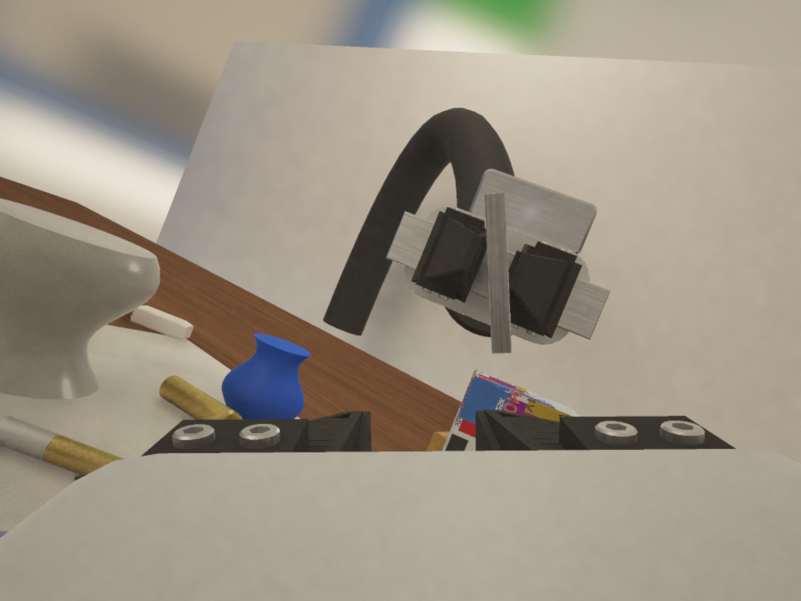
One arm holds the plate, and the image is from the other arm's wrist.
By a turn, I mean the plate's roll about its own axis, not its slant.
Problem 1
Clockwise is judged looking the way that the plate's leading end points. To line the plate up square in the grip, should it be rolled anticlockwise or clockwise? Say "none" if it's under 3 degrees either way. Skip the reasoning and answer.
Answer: Anticlockwise
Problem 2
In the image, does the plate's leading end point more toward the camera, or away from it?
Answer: Toward
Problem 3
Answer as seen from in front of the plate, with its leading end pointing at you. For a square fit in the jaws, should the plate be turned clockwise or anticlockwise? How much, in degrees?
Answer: Clockwise, 25 degrees
